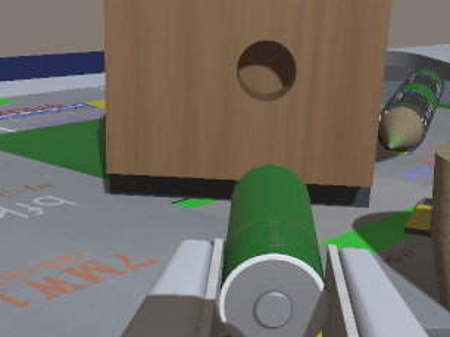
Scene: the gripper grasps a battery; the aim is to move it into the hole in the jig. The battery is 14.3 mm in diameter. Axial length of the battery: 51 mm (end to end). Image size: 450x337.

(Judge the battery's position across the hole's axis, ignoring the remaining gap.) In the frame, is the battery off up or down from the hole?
down

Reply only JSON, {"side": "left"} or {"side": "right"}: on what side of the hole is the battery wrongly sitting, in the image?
{"side": "right"}

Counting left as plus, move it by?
0.7 mm

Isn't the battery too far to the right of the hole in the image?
Yes
